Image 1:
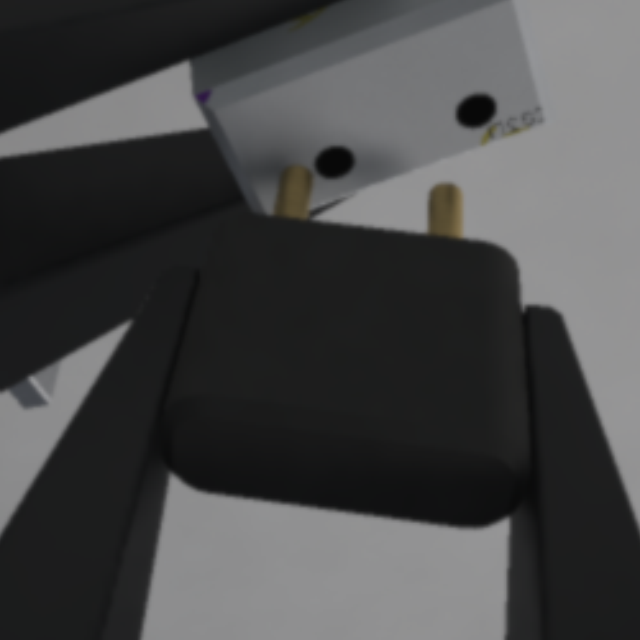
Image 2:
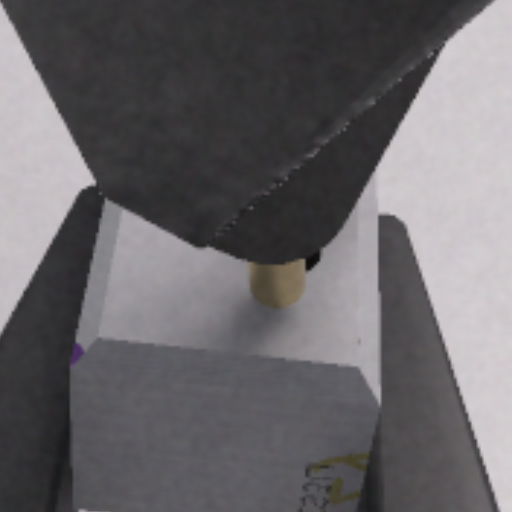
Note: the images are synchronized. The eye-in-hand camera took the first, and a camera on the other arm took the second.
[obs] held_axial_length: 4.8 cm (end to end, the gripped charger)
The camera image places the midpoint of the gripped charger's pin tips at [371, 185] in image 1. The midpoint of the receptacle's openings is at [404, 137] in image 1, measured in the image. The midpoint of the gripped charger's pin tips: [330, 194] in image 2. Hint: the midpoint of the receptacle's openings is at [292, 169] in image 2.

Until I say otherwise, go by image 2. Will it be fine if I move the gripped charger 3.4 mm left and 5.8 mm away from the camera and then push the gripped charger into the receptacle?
Not yet. Swing the gripped charger's rear end 6 degrees right and 12 degrees away from the camera, pivoting on its tip. Roll it 24 degrees counterclockwise, as seen from its rear end. Then make that move, and guide it straight in.

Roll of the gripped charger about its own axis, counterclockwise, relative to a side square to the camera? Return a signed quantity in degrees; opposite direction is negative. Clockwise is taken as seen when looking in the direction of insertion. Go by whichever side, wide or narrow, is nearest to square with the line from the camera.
-26

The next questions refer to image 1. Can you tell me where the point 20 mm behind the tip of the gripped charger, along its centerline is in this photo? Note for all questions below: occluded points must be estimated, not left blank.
[360, 286]

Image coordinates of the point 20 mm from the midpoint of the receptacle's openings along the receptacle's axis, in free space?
[437, 239]

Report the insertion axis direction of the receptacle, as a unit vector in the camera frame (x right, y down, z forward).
[-0.10, -0.66, 0.75]

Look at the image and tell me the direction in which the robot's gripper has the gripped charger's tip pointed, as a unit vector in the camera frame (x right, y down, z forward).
[0.13, -0.63, 0.77]

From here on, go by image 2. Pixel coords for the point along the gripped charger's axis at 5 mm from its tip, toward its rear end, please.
[329, 158]

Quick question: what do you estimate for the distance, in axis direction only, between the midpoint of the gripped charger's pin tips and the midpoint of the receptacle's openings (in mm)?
3.2

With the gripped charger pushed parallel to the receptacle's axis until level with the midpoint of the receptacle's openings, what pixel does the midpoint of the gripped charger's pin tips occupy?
[326, 222]

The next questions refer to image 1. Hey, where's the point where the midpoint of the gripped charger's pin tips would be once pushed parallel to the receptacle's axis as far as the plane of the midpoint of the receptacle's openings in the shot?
[367, 170]

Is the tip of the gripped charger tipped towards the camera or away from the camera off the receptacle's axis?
Away

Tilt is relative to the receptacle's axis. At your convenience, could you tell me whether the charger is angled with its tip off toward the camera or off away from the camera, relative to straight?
Away
